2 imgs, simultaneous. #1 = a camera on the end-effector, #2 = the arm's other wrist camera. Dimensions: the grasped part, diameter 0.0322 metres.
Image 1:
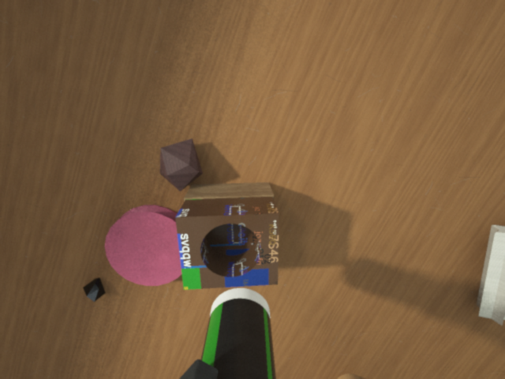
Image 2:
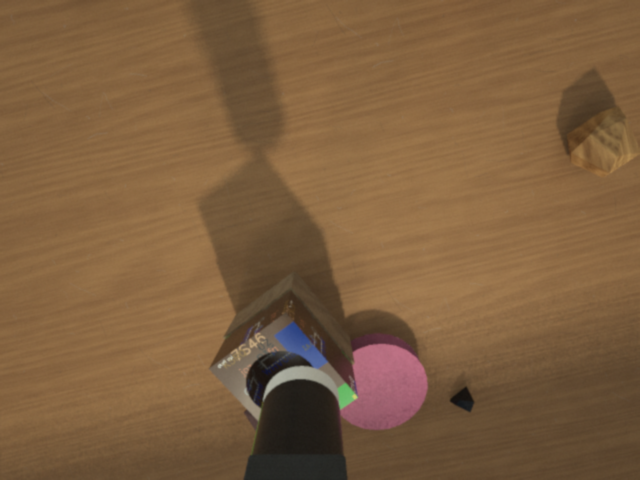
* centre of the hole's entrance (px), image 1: (230, 251)
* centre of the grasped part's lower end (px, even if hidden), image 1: (240, 310)
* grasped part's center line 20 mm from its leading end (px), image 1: (238, 339)
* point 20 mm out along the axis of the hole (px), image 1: (230, 268)
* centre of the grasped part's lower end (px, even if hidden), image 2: (301, 395)
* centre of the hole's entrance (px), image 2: (282, 383)
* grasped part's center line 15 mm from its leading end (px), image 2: (300, 421)
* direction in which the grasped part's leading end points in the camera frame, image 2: [-0.03, -0.28, 0.96]
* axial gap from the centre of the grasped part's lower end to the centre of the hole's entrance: 32 mm
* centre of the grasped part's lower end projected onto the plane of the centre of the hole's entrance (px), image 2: (304, 356)
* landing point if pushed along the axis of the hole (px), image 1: (240, 276)
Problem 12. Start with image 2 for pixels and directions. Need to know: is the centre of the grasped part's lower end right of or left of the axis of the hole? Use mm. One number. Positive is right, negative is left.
10
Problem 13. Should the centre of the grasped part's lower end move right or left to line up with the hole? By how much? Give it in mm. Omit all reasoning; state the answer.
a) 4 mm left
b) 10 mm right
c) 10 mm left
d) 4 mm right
c
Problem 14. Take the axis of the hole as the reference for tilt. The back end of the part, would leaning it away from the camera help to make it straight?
No
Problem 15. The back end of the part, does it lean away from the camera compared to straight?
Yes
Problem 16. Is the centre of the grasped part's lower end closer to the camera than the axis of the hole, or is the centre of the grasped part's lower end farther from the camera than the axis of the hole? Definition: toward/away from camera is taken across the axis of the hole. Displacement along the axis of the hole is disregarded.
closer
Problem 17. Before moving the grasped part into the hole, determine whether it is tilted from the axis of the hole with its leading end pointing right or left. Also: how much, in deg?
0°
